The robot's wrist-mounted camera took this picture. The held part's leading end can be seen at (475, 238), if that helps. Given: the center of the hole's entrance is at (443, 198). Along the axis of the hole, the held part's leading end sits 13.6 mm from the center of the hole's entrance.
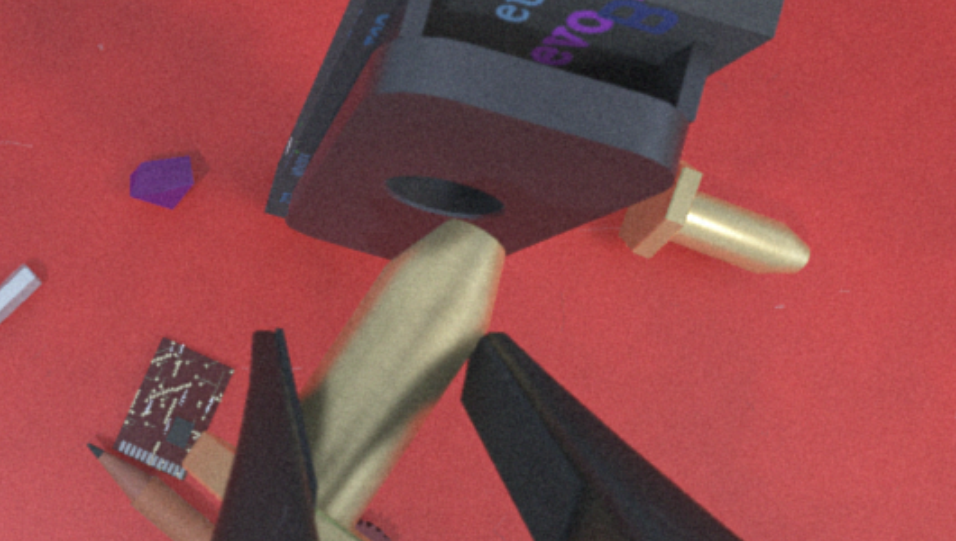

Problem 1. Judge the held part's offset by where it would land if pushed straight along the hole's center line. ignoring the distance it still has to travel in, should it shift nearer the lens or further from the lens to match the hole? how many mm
further from the lens, 30.1 mm

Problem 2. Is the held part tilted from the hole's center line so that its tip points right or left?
right

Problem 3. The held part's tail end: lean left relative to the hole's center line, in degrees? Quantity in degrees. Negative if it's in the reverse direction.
+18
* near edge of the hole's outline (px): (446, 181)
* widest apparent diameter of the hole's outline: 119 px
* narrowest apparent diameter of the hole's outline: 33 px
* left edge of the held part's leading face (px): (446, 222)
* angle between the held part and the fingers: 65 deg
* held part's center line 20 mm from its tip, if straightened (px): (440, 366)
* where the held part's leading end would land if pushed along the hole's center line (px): (499, 152)
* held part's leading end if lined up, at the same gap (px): (423, 268)
